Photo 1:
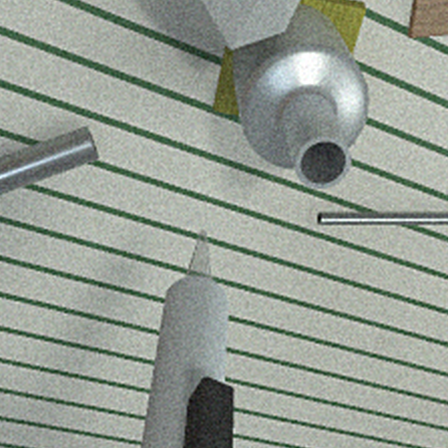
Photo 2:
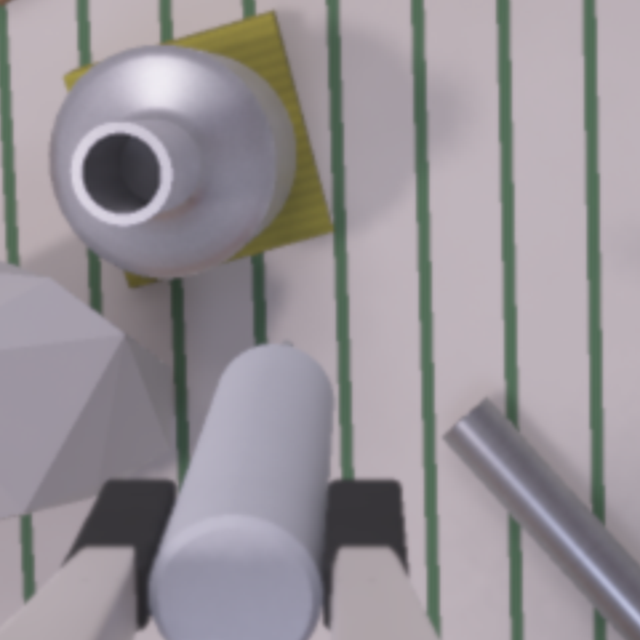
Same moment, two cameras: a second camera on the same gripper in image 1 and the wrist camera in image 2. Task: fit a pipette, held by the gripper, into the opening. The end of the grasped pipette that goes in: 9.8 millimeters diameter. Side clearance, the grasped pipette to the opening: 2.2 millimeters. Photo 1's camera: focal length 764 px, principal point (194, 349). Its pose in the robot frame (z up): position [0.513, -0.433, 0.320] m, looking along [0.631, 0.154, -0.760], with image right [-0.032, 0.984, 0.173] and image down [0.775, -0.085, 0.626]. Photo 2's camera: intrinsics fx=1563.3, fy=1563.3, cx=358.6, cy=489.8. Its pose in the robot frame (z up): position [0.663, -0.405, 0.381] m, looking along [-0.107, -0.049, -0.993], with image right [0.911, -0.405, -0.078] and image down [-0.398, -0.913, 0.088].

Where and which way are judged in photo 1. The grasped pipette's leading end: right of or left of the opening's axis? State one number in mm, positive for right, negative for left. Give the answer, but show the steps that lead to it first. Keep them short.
Leading end at (203, 233), opening at (323, 163)
Gap along the axis ≈ 17.3 mm
Pushed straight in, it lands at (202, 206)
Its miss has a component of 127.0 px left
Scale that way ≈ 3.16 px/mm
Offset = 127.0 / 3.16 = 40.2 mm
So: -40.2
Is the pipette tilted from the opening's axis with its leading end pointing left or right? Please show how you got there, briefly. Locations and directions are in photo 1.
Leading end at (203, 233)
50 mm back along its center line: (193, 329)
If it were straight, that would be at (208, 329)
The difference has a component of 14.1 px left
At about 3.9 px/mm, that's 14.1 / 3.9 = 3.6 mm
Its tail end leans asin(3.6 / 50) = 4° that way, so its leading end points right
So: Right
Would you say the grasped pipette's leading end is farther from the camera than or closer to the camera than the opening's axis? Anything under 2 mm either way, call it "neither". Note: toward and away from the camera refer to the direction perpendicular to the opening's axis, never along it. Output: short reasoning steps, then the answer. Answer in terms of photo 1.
Leading end at (203, 233), opening at (323, 163)
Gap along the axis ≈ 17.3 mm
Pushed straight in, it lands at (202, 206)
Its miss has a component of 17.5 px farther from the camera
Scale that way ≈ 2.86 px/mm
Offset = 17.5 / 2.86 = 6.1 mm
So: Farther
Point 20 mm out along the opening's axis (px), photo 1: (333, 191)
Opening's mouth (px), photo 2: (121, 173)
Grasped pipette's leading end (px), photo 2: (286, 345)
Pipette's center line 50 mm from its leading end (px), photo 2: (270, 424)
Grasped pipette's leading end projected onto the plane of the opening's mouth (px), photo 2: (294, 330)
